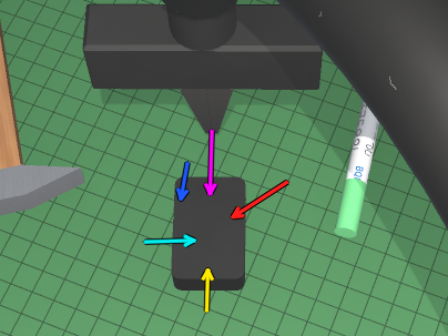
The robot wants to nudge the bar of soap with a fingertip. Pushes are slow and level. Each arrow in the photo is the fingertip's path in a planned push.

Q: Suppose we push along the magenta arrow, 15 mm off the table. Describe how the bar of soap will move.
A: It slides along with almost no turn.
